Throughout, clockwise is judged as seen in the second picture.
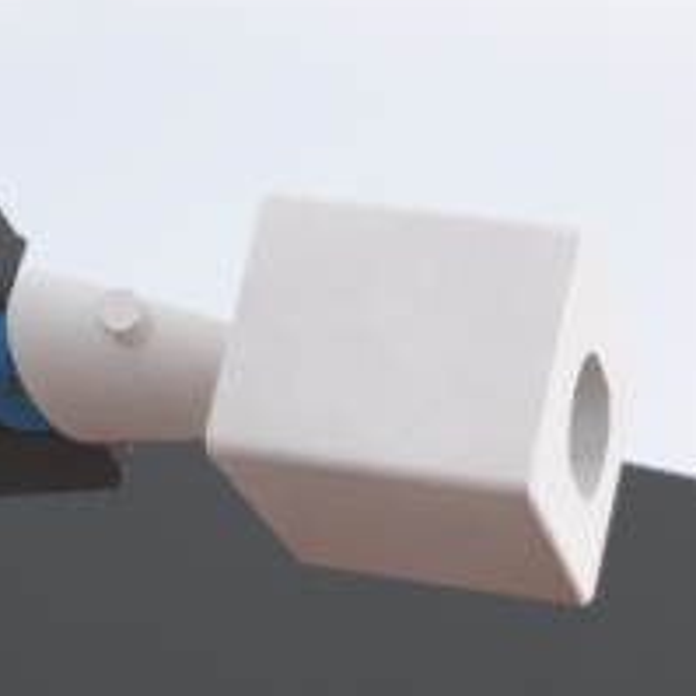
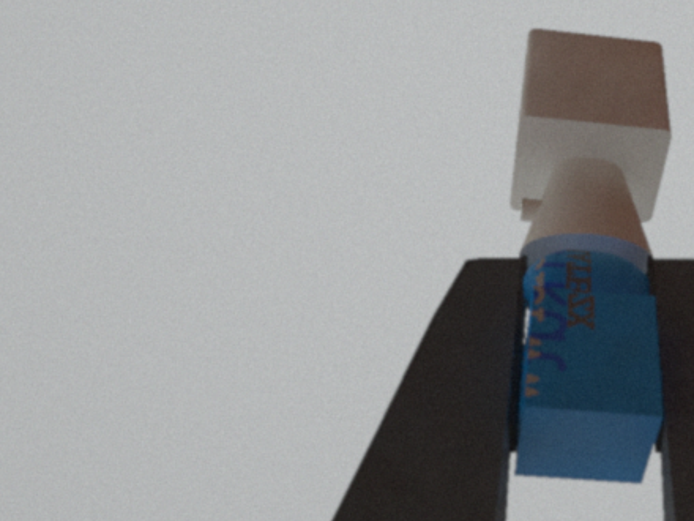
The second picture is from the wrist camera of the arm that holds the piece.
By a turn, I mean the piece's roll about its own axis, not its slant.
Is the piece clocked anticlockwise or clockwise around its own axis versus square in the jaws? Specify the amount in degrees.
7° clockwise

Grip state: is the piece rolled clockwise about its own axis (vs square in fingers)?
yes
